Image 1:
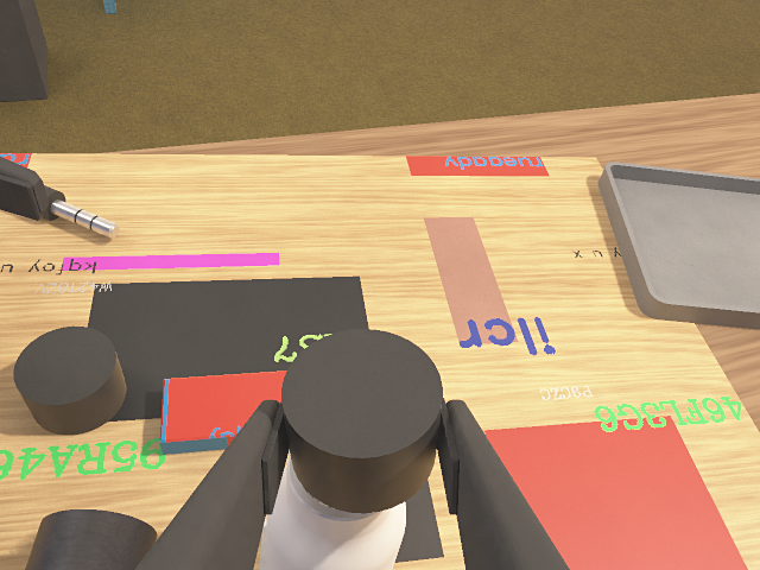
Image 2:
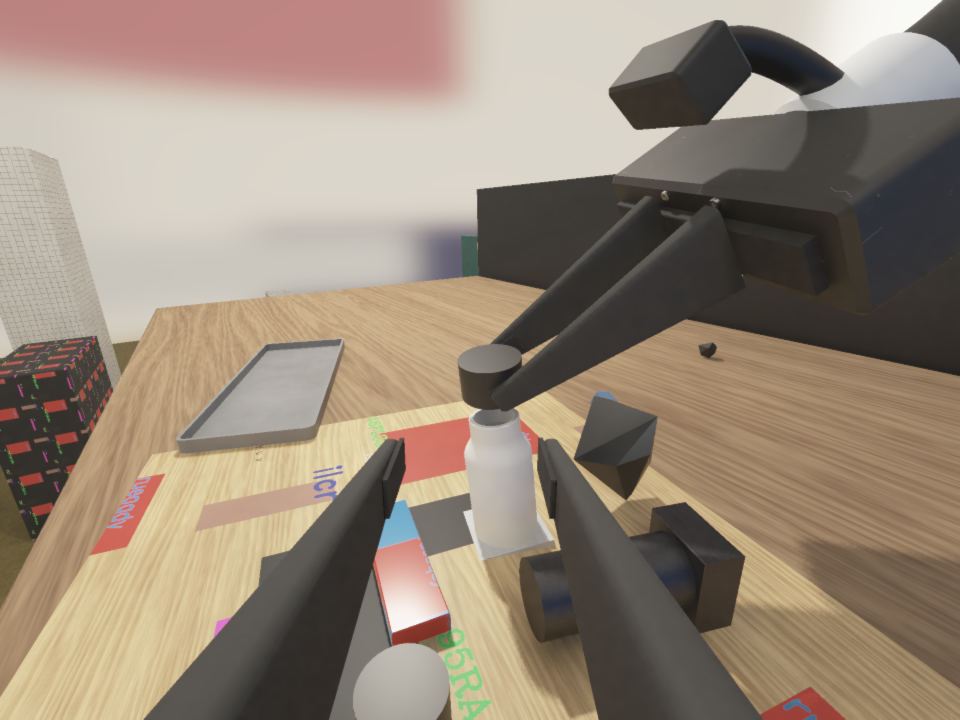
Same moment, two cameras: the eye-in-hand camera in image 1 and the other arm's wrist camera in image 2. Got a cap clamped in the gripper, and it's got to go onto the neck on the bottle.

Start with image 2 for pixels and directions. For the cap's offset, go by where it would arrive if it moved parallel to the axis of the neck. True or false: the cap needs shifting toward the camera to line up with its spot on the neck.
True
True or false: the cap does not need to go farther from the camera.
True
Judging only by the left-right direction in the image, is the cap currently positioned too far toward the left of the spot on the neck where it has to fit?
No
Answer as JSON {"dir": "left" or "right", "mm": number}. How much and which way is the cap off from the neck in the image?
{"dir": "right", "mm": 0.6}
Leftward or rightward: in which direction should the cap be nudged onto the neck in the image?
Leftward
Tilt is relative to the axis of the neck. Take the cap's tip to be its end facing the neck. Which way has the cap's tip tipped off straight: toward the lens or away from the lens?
Away from the lens, by 7°.
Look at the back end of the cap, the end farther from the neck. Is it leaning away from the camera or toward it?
Toward it
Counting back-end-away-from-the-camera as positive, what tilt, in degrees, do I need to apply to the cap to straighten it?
7 degrees
